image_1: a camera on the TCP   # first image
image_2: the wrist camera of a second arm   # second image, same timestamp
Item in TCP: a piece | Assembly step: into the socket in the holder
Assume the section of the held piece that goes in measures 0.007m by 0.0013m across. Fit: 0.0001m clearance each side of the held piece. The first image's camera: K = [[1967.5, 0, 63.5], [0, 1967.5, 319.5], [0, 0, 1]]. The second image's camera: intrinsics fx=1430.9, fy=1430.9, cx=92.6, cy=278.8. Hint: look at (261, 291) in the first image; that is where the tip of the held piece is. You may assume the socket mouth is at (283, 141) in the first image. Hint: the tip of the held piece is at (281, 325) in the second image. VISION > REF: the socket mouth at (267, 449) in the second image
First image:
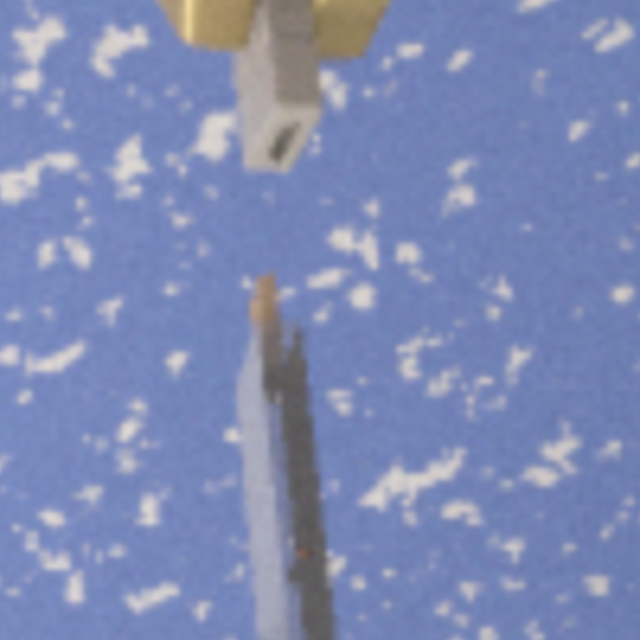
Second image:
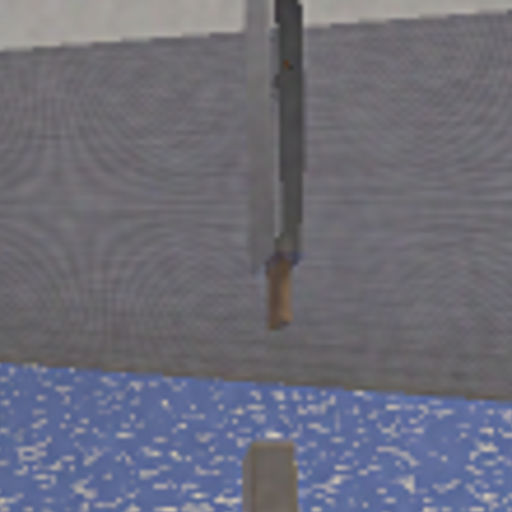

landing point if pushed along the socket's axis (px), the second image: (288, 454)

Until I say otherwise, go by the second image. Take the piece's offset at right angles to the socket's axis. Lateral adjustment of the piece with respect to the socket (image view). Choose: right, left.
Left

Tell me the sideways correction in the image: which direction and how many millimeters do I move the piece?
Left, 2.2 mm
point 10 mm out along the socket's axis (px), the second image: (262, 359)
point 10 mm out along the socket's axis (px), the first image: (293, 232)
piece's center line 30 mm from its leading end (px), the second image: (273, 76)
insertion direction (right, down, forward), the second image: [0.01, 0.95, -0.30]
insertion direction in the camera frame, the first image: [-0.04, -0.88, 0.48]
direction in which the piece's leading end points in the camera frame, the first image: [-0.03, -0.85, 0.53]

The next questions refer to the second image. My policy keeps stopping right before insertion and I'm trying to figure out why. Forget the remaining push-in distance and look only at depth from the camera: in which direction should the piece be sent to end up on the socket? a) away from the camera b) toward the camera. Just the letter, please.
b

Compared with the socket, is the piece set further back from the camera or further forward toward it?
Further back
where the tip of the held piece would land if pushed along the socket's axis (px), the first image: (247, 157)

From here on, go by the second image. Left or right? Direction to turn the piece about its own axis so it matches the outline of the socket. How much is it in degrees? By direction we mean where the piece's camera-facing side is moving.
Unclear from this view: somewhere between 28° left and 2° right. I'd look again from closer, or from another side.

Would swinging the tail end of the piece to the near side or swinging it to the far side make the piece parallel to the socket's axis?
far side

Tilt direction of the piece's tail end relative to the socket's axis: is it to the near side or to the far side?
near side
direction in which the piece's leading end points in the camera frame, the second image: [0.00, 0.97, -0.25]
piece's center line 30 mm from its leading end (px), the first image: (291, 593)
